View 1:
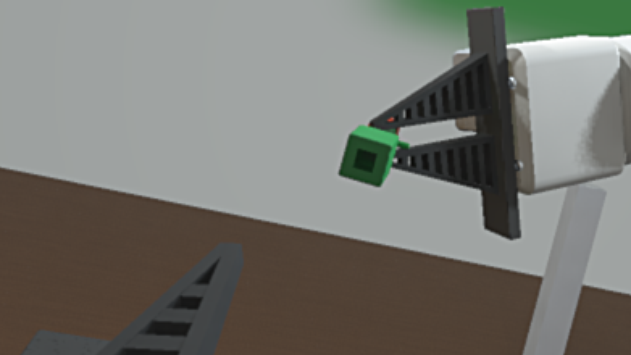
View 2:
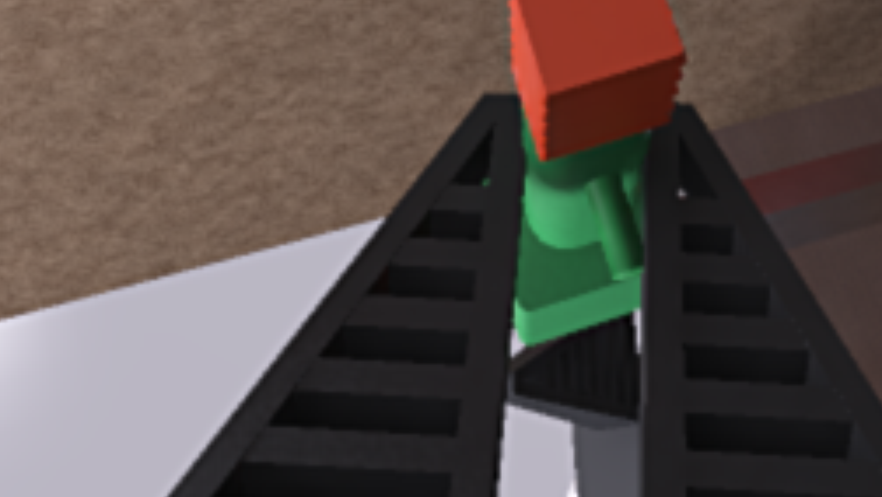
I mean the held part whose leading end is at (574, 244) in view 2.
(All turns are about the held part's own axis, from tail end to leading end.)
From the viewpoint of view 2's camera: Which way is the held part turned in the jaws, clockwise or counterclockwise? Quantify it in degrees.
20.7° counterclockwise
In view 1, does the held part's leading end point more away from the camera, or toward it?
toward
